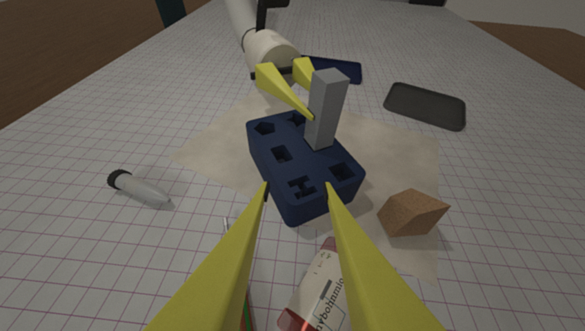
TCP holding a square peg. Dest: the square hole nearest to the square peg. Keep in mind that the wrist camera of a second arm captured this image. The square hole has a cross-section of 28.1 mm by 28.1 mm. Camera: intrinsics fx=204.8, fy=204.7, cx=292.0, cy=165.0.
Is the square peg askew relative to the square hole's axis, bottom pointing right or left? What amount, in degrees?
0 degrees
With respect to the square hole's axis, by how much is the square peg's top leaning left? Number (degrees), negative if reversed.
0
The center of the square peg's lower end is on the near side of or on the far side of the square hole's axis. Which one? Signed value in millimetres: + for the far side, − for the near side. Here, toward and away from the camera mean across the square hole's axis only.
0.0
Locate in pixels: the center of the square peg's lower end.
[317, 141]
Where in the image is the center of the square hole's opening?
[317, 142]
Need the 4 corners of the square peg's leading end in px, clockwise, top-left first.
[303, 137], [321, 132], [332, 145], [314, 150]
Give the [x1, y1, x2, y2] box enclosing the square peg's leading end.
[303, 132, 332, 150]
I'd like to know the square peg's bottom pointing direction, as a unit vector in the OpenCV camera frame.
[-0.05, 0.66, 0.75]
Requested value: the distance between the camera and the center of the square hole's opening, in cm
26.3 cm
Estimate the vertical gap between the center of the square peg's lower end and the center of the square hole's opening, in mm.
2.0
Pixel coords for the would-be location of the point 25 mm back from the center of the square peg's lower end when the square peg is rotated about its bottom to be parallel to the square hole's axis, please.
[321, 125]
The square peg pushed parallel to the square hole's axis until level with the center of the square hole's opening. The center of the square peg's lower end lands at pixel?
[317, 142]
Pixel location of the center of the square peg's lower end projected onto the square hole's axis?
[317, 141]
